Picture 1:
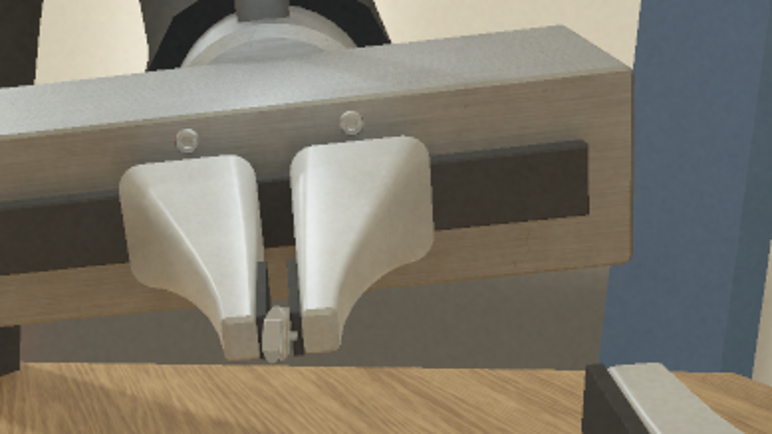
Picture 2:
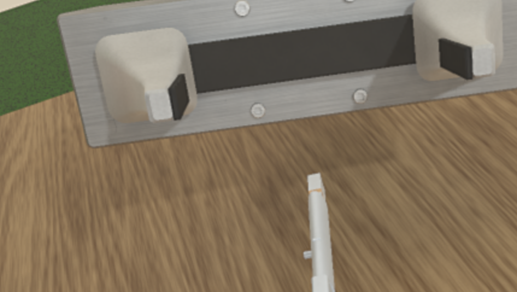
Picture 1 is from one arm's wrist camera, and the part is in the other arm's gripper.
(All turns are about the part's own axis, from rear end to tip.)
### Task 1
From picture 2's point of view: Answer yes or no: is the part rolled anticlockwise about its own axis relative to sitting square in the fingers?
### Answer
yes
